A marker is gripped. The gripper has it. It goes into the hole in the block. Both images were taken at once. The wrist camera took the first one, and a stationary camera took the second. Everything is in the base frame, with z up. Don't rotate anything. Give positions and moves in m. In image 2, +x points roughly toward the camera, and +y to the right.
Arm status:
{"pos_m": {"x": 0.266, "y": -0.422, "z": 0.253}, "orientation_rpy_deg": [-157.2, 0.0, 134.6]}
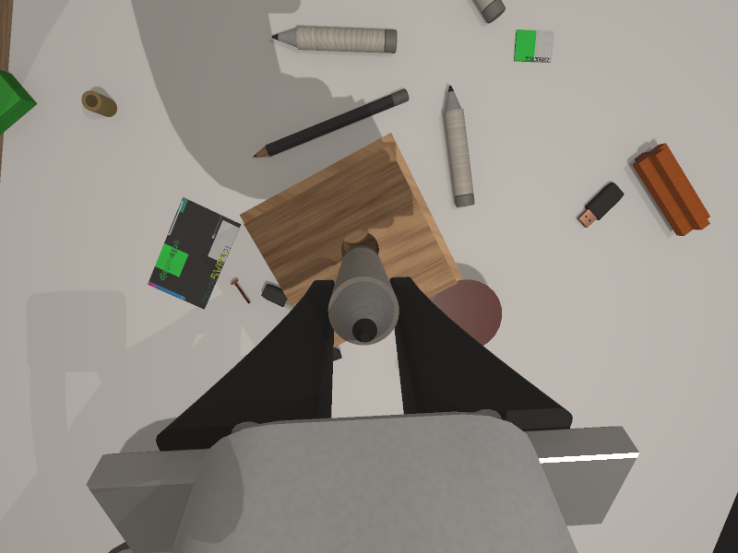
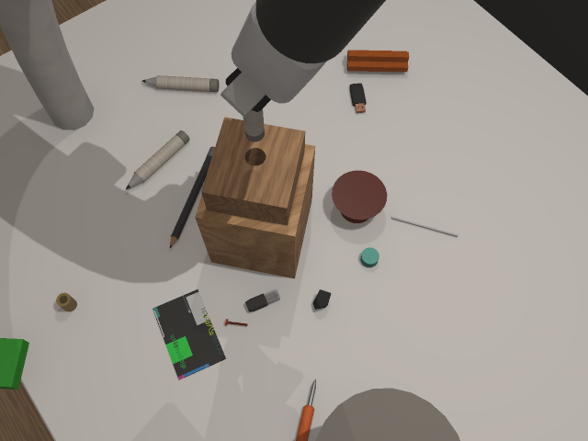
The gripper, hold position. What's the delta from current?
{"x": 0.000, "y": 0.000, "z": 0.000}
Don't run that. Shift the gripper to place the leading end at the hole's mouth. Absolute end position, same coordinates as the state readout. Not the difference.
{"x": 0.264, "y": -0.424, "z": 0.213}
